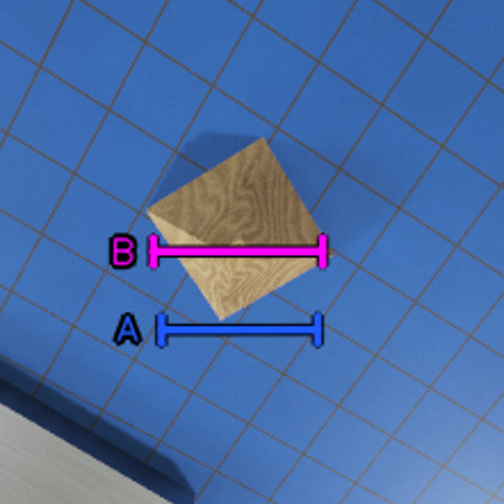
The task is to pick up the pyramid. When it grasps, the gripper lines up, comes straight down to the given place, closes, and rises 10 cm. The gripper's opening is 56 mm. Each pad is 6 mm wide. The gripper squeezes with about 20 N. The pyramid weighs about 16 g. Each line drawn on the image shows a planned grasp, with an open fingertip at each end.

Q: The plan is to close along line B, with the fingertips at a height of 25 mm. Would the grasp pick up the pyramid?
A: No.
